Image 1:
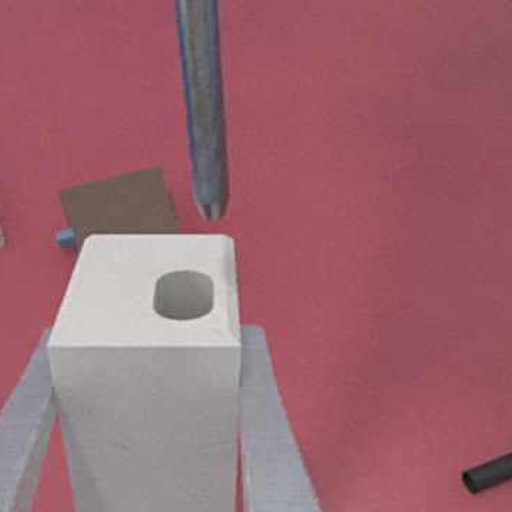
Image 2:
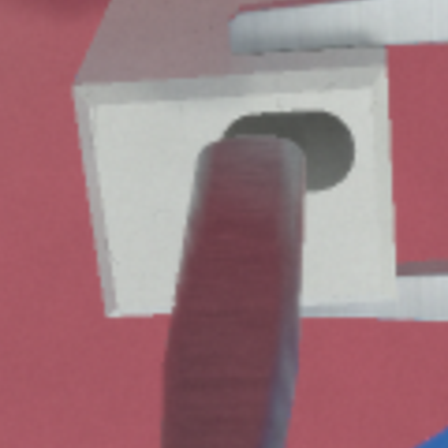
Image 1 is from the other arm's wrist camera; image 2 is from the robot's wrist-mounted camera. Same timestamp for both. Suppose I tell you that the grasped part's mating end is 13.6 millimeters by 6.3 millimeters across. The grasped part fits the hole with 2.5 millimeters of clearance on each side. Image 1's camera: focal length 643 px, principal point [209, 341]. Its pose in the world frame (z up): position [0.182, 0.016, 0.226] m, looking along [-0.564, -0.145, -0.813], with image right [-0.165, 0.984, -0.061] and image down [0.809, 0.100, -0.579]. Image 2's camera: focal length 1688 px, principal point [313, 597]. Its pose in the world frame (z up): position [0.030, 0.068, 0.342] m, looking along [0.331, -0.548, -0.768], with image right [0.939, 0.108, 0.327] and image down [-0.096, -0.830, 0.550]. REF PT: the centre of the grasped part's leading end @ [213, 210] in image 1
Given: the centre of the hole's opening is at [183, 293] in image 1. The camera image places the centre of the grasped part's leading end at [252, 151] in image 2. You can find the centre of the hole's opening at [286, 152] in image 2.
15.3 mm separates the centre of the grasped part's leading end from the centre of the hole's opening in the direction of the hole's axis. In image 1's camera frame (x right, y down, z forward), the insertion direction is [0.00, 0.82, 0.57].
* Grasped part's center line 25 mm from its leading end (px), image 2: [243, 240]

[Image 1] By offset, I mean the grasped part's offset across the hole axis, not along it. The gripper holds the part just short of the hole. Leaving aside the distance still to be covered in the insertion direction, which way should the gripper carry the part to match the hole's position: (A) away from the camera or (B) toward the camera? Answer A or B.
B

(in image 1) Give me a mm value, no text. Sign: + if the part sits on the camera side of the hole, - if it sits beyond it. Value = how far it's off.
-3
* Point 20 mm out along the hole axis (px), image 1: [181, 192]
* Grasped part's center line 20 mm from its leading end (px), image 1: [204, 94]
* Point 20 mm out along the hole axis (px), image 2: [282, 205]
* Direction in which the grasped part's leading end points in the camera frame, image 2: [0.01, -0.61, 0.79]
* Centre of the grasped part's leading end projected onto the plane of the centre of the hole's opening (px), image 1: [213, 284]
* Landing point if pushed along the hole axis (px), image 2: [257, 113]

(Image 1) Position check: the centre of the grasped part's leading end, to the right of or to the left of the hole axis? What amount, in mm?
6 mm right

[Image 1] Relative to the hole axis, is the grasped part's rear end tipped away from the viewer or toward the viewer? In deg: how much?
0.2° away
